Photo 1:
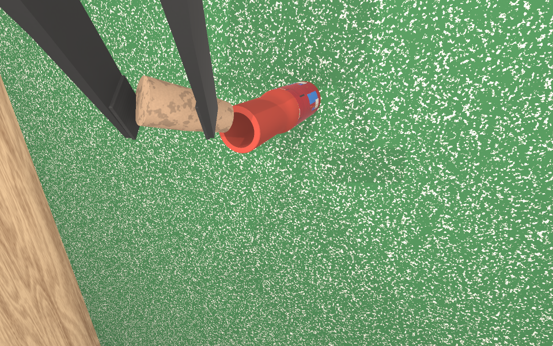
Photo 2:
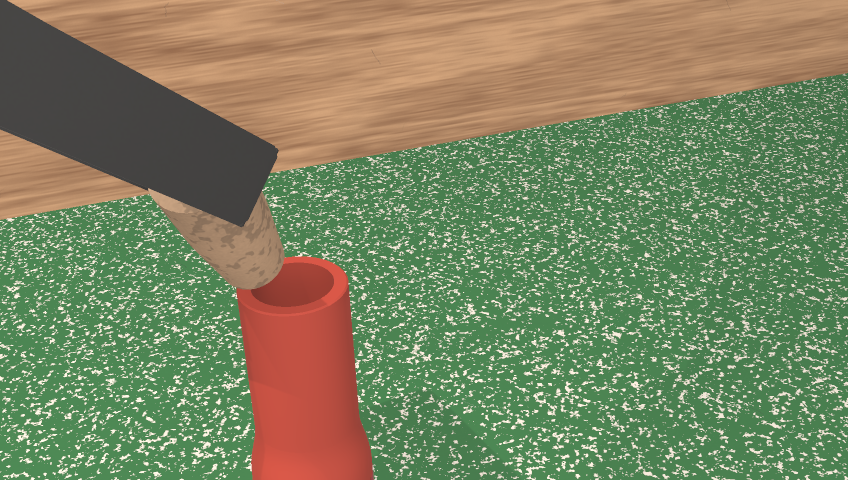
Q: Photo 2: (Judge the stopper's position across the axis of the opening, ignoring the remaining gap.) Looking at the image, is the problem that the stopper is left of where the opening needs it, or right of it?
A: It's left of it.

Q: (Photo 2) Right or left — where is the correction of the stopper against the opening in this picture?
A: Right

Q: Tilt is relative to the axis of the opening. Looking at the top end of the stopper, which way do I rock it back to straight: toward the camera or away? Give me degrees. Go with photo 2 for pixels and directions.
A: Away from the camera, 30°

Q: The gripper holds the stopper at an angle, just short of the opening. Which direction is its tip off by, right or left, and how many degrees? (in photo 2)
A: Right, 13 degrees

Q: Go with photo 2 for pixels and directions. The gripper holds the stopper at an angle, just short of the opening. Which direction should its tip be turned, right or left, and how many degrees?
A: Left, 13 degrees

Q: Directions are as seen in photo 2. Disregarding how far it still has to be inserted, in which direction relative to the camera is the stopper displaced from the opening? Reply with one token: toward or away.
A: toward
